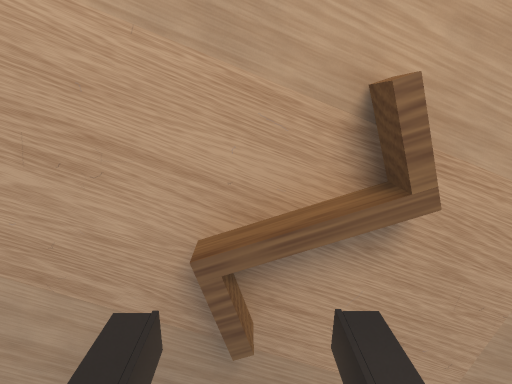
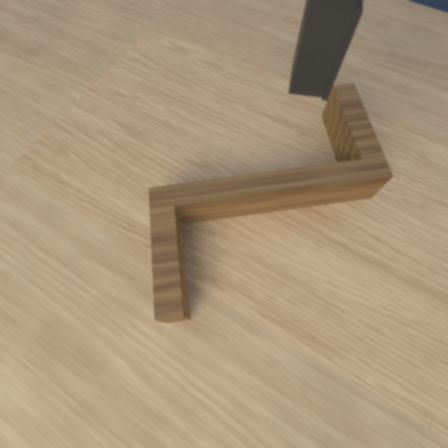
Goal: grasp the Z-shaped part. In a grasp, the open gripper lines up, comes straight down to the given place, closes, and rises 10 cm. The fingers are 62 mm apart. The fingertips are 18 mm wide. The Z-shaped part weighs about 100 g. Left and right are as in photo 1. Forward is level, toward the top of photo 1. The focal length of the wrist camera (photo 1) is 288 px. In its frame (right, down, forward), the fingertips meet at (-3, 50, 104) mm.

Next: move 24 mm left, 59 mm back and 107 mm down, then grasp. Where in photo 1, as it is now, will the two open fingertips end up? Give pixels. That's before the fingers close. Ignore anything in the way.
(176, 289) and (257, 289)

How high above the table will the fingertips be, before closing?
13 mm

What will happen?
It's held firmly, and lifts cleanly.

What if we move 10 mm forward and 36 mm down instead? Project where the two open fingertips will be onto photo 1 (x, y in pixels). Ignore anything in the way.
(181, 255) and (312, 254)

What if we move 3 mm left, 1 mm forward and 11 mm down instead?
(161, 307) and (316, 306)

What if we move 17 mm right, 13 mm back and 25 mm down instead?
(217, 311) and (352, 310)

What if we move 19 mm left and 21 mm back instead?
(116, 376) and (279, 374)

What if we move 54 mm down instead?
(190, 255) and (304, 255)

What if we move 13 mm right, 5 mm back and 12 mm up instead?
(190, 371) and (379, 368)

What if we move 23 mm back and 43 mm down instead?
(189, 304) and (306, 303)
